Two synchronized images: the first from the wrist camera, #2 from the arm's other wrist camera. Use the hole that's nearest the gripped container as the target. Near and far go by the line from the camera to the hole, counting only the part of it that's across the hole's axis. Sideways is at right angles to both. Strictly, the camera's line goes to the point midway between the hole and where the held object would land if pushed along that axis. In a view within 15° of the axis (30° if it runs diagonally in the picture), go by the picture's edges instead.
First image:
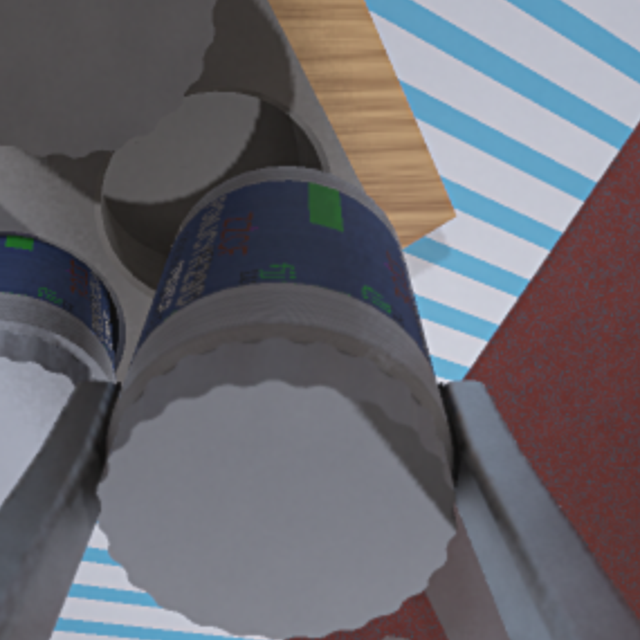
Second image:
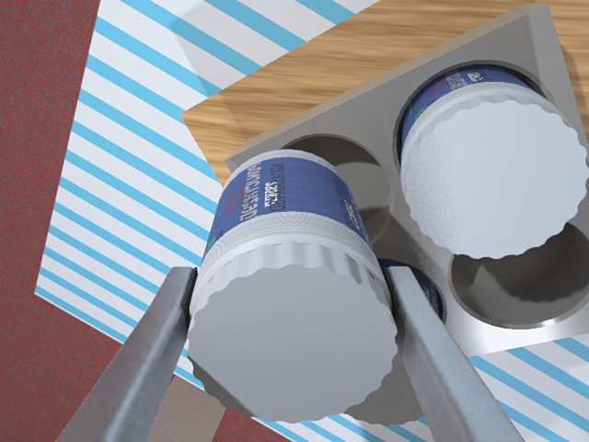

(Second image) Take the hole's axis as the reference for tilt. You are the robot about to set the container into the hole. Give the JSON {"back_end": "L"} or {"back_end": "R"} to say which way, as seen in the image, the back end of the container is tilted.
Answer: {"back_end": "R"}
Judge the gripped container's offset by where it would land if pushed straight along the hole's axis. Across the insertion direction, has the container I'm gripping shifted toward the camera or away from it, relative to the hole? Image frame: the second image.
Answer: It has shifted toward the camera.
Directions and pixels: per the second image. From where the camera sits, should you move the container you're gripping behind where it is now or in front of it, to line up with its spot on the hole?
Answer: Behind
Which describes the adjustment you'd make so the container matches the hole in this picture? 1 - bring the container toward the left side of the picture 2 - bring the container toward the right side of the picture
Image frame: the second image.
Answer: 2
